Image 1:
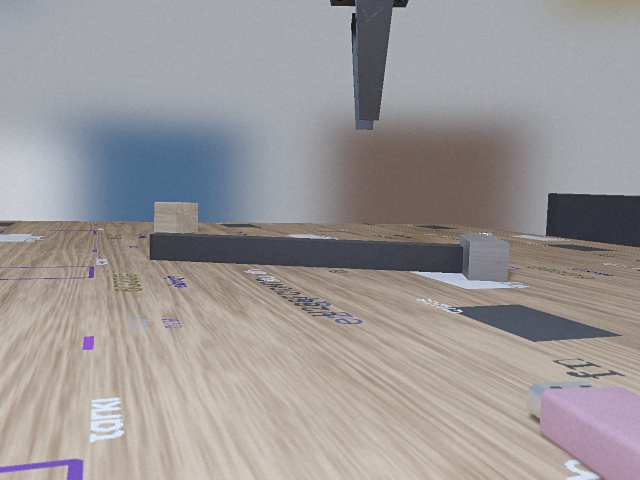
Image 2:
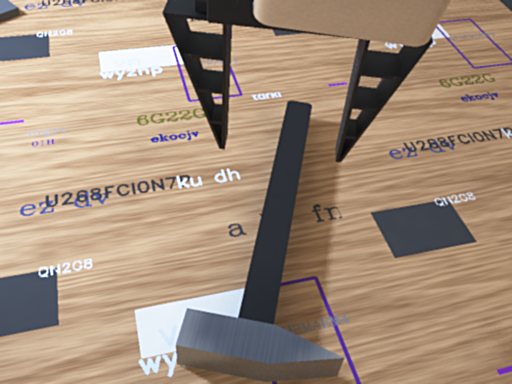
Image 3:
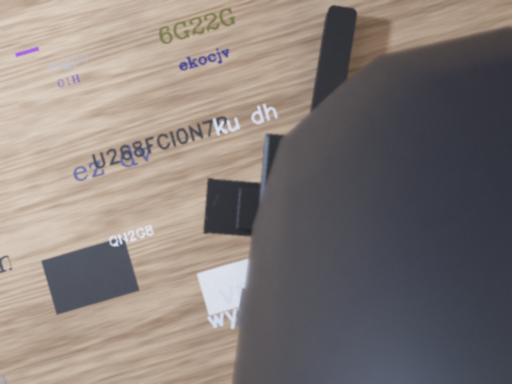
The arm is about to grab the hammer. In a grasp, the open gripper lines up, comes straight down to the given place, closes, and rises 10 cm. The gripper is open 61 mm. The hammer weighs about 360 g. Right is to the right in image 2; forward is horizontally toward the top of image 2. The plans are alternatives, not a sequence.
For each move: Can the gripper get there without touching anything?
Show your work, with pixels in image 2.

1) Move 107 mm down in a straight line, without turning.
Path of the gripper's tip: (280, 148) to (266, 260)
Height above the table: 97 mm to -10 mm
After 98 mm, a finger hits the table at (221, 254).
Answer: No

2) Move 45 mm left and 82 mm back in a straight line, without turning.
Path of the gripper's tip: (280, 148) to (186, 267)
Height above the table: 97 mm to 97 mm
Nothing is in the way.
Answer: Yes

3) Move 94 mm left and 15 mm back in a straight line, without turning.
Path of the gripper's tip: (280, 148) to (103, 159)
Height above the table: 97 mm to 97 mm
Nothing is in the way.
Answer: Yes
